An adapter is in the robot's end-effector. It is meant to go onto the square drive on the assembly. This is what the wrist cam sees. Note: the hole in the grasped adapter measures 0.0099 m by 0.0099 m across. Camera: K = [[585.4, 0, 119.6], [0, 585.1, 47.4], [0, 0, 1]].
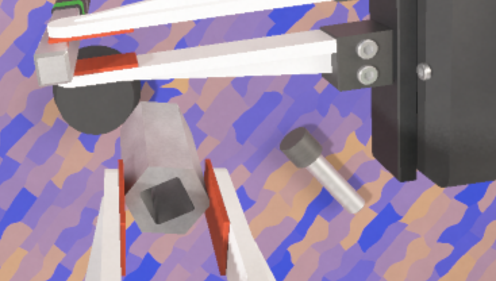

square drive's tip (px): (52, 69)
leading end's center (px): (155, 130)
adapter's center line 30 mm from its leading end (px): (165, 191)
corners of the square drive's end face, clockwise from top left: (35, 58), (64, 54), (69, 81), (40, 85)
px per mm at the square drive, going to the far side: 3.5
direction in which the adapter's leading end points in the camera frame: [-0.02, -0.34, 0.94]
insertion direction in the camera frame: [-0.01, -0.27, 0.96]
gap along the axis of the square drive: 0.8 mm
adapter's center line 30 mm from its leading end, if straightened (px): (165, 182)
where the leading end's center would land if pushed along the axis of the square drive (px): (155, 129)
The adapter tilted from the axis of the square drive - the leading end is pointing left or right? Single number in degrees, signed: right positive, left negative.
-0.5
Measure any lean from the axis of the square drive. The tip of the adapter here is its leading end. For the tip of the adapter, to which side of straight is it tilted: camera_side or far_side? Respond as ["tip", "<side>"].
["tip", "camera_side"]
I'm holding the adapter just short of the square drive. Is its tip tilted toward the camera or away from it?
Toward the camera.
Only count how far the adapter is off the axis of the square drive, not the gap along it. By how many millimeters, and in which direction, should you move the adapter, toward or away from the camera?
16.6 mm toward the camera
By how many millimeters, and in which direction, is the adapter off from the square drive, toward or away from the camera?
16.6 mm away from the camera
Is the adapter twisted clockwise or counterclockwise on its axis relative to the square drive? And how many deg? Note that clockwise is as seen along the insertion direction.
counterclockwise, 18.0°
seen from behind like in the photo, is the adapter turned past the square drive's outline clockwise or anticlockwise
anticlockwise
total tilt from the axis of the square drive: 4.5°
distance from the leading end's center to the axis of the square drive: 33.4 mm
